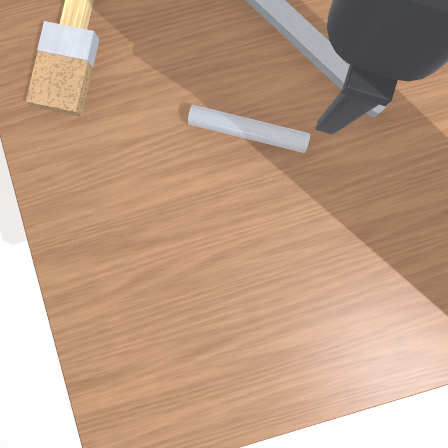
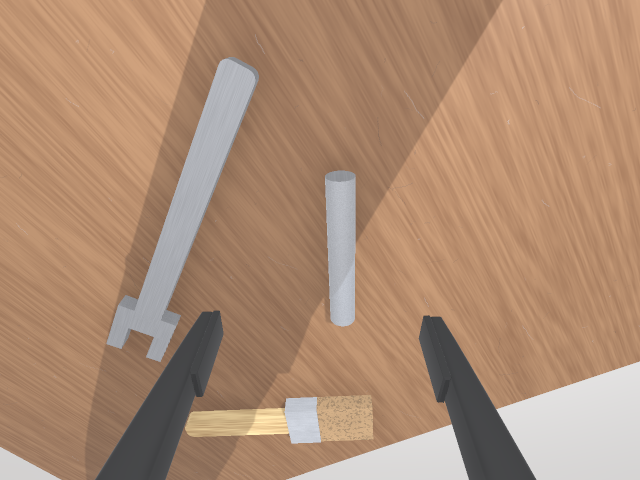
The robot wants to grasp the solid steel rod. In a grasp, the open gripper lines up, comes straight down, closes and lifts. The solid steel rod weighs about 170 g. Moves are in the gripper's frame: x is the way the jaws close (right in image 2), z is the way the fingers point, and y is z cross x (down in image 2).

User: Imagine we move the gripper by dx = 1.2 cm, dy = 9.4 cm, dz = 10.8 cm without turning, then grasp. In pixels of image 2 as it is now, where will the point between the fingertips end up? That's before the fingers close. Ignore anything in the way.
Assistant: (338, 314)

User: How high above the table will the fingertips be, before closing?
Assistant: 0.6 cm

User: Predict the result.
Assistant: It's held firmly, and lifts cleanly.
